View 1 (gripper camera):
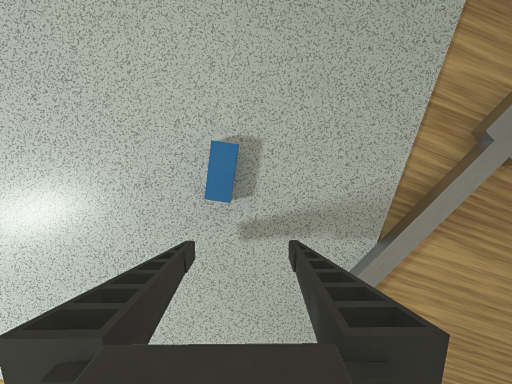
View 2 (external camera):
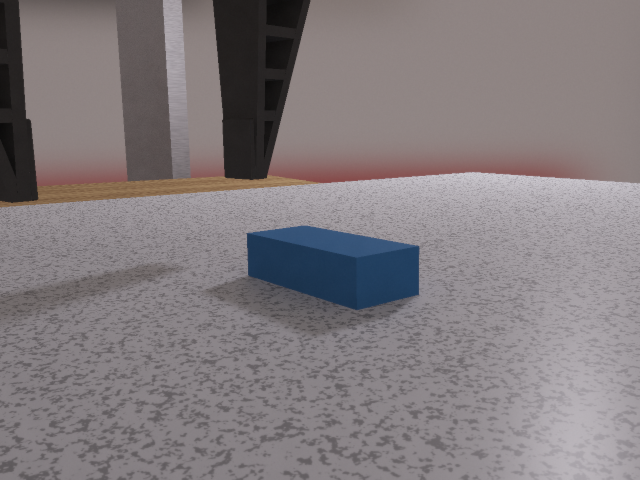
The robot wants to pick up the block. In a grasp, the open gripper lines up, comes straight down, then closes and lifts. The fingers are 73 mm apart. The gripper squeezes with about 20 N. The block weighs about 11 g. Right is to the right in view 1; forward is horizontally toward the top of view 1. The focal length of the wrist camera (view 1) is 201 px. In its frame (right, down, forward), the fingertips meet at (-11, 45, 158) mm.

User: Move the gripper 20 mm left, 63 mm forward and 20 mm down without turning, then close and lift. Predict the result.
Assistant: It's held firmly, and lifts cleanly.

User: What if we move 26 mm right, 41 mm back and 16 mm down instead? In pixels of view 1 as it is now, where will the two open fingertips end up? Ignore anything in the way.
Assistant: (232, 284) and (313, 283)
